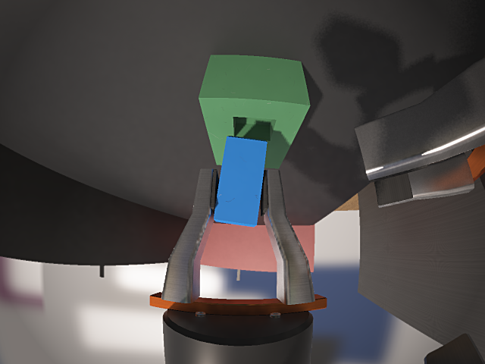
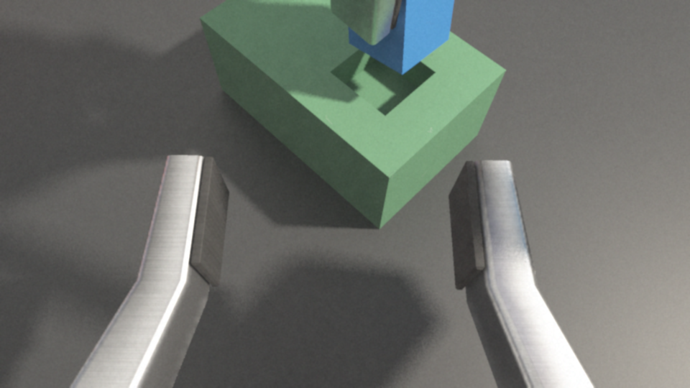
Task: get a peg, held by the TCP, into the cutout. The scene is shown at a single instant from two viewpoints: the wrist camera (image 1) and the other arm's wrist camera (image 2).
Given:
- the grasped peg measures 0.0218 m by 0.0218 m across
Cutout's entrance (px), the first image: (253, 129)
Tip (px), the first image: (246, 143)
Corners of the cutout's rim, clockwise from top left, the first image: (233, 116), (276, 119), (270, 141), (234, 138)
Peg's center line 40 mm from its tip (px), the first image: (237, 212)
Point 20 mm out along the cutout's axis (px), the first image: (252, 158)
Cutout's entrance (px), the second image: (382, 72)
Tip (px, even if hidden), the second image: (398, 44)
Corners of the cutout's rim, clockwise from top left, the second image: (329, 71), (380, 32), (435, 72), (385, 116)
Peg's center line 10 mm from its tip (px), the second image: (399, 16)
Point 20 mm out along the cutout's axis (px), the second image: (388, 27)
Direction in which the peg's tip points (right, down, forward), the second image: [0.04, 0.59, 0.81]
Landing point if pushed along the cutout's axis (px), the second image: (394, 69)
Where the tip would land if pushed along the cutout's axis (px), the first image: (247, 127)
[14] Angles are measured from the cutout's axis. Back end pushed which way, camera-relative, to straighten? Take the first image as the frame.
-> Toward the camera.
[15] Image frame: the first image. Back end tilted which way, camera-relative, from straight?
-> Away from the camera.
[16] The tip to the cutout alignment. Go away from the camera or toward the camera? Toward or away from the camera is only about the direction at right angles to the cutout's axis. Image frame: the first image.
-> Away
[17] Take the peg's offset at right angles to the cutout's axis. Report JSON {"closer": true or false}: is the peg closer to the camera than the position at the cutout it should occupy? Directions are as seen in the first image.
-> {"closer": true}
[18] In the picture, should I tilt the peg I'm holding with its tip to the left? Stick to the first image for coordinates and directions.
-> Yes
